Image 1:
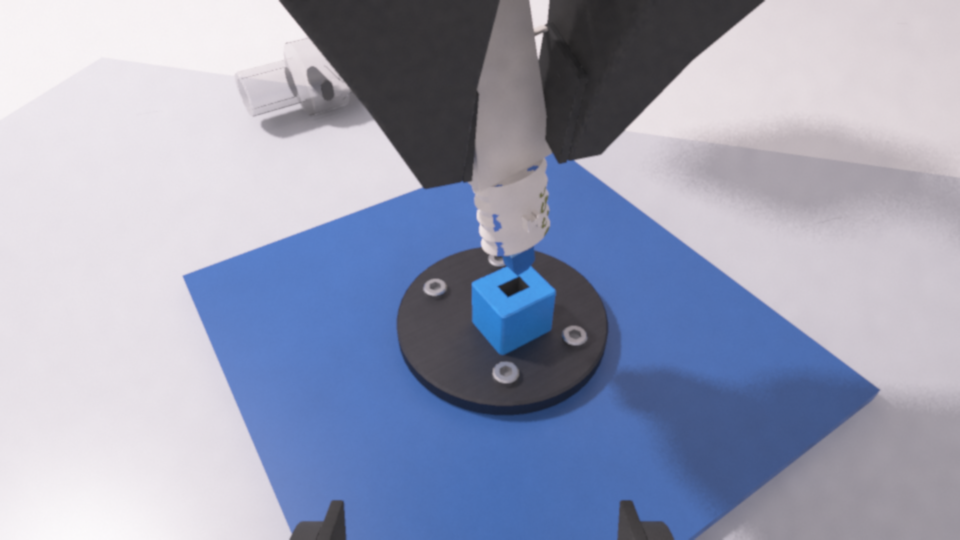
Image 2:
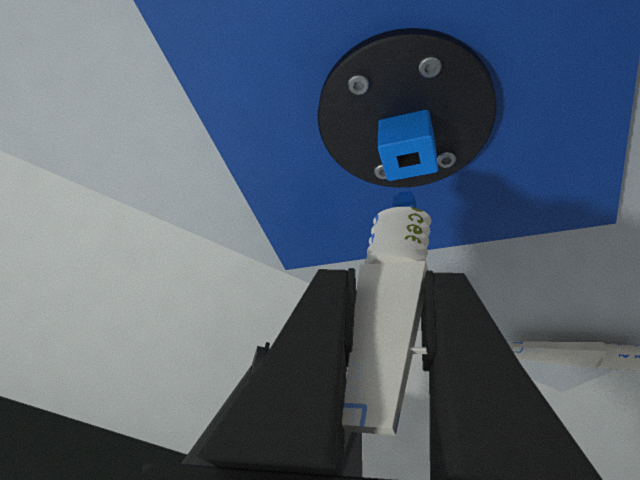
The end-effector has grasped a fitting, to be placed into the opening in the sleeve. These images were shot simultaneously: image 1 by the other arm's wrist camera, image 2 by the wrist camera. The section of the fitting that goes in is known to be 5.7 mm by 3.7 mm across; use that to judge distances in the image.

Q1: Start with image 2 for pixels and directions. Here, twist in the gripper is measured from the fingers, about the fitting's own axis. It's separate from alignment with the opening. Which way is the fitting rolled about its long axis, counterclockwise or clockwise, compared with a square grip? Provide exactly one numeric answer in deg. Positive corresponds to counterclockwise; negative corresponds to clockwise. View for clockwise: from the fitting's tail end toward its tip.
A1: 16
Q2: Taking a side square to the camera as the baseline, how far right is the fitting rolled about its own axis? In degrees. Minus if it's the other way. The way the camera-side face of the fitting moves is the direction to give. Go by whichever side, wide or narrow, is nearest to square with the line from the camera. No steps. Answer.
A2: -19
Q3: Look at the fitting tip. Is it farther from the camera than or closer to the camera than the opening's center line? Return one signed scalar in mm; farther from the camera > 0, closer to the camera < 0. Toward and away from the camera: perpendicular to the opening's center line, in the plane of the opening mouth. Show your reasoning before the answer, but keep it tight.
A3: Image 2: tip at (406, 194), opening at (408, 160)
Image 1: tip at (520, 270), opening at (513, 286)
Let g be the gap along the axis, d the offset away from image 2's camera, and s the offset to the right in image 2
s ≈ -1.1 mm
In image 2 it looks 9.6 mm out along the axis: 0.61 g + 0.79 d = 9.6
In image 1 it looks 3.6 mm out along the axis: 0.7 g - 0.62 d + 0.34 s = 3.6
Solving: g = 9.8 mm, d = 4.6 mm
Answer: 4.6
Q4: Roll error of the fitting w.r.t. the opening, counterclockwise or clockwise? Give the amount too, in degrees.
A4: 2° counterclockwise
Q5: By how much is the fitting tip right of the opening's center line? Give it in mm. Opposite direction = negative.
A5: -1.1
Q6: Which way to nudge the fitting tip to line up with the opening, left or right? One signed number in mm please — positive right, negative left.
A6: 1.1
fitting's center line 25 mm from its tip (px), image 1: (510, 181)
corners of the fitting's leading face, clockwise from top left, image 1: (512, 271), (522, 264), (528, 269), (517, 276)
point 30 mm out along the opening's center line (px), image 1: (519, 182)
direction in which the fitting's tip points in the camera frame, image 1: [0.12, 0.69, 0.72]
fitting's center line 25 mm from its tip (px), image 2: (395, 259)
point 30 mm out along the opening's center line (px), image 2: (412, 233)
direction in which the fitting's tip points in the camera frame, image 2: [0.22, -0.72, 0.66]
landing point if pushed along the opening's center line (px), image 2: (405, 172)
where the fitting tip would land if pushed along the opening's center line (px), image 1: (518, 300)
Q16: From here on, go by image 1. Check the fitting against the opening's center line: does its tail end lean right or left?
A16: left
